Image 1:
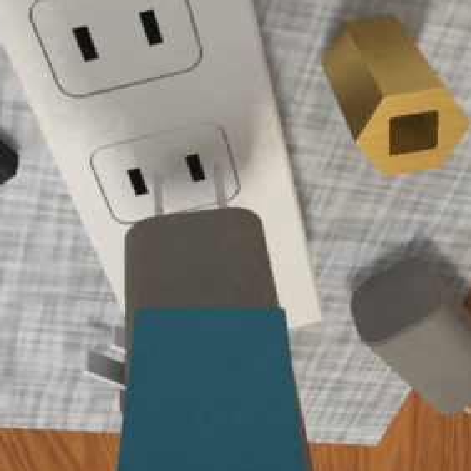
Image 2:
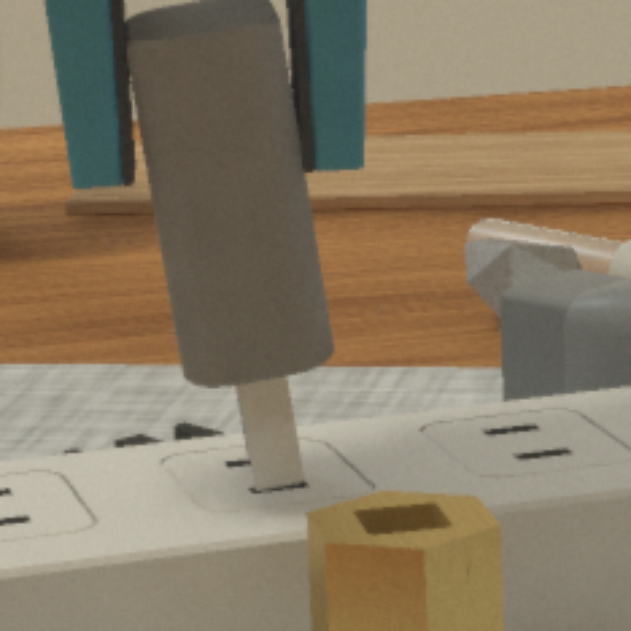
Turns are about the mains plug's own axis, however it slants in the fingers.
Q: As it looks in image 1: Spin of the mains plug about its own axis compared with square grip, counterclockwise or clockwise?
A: counterclockwise
